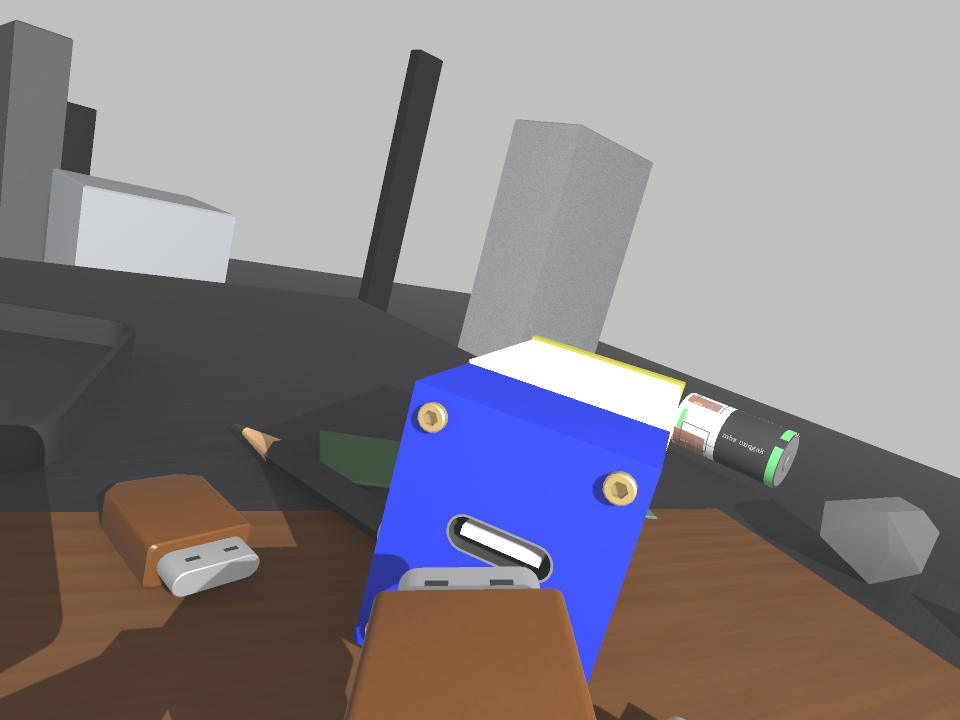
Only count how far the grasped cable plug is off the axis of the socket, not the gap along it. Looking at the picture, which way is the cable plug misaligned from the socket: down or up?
Up

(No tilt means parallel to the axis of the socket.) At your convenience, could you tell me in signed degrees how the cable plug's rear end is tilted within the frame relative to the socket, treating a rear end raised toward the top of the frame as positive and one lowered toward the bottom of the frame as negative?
-5°

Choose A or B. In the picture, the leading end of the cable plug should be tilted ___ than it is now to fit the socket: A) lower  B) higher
A

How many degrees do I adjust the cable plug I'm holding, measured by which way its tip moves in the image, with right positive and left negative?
21°

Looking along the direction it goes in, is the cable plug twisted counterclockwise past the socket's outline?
Yes.

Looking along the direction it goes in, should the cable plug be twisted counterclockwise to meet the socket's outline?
No.

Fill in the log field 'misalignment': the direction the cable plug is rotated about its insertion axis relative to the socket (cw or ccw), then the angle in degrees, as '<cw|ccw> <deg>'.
ccw 15

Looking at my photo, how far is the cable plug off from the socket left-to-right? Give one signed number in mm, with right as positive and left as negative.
+4.1 mm

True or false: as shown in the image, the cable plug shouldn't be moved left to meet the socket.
False
